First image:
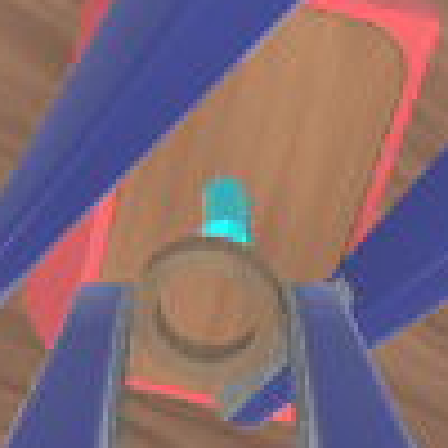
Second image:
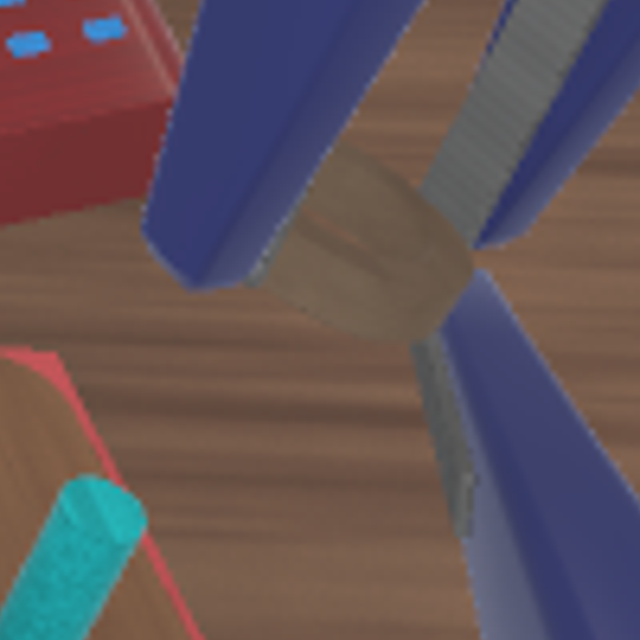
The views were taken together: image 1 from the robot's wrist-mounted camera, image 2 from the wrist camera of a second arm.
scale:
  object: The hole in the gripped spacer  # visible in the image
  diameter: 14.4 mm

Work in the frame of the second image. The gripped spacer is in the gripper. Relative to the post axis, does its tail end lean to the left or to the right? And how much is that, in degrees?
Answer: Right, 3°

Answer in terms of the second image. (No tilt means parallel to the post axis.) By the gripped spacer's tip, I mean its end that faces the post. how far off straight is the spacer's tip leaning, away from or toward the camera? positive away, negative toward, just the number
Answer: -5°

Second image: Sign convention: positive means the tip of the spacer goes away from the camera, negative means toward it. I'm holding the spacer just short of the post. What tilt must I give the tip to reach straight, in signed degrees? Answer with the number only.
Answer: 5

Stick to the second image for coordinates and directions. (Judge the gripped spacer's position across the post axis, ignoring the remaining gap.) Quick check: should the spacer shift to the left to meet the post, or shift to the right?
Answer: It should shift to the left.

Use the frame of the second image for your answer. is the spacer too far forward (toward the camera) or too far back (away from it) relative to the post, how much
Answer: too far forward, 1 mm

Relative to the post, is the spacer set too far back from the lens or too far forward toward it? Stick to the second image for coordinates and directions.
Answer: Too far forward toward the lens, 1 mm.
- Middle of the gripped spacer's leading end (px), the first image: (209, 301)
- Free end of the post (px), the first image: (222, 239)
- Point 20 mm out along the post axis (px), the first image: (221, 295)
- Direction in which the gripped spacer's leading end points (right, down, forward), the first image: [0.13, -0.48, 0.87]
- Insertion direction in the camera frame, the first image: [0.02, -0.48, 0.88]
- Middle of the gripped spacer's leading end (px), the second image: (312, 252)
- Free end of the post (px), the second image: (103, 509)
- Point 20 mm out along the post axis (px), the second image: (202, 324)
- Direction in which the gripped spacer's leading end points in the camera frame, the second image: [-0.46, 0.77, 0.45]
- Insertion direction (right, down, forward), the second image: [-0.38, 0.76, 0.53]
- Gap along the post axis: 31 mm
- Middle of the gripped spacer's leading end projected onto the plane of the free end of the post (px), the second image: (149, 545)
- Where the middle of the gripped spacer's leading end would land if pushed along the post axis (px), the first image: (213, 213)

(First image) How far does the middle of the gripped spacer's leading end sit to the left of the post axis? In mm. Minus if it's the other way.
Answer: +2
